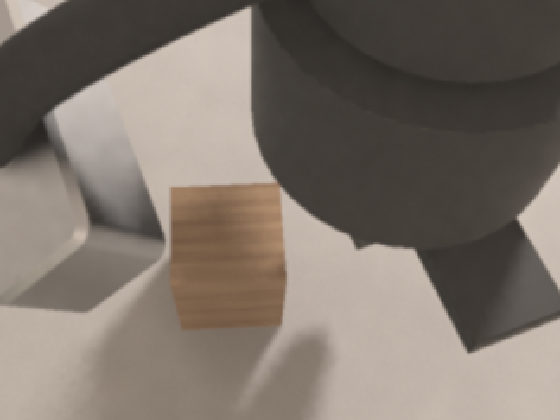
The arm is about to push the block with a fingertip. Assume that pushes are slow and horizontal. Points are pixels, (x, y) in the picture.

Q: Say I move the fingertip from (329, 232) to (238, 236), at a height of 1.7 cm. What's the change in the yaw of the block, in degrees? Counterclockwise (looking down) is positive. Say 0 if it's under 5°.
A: 30
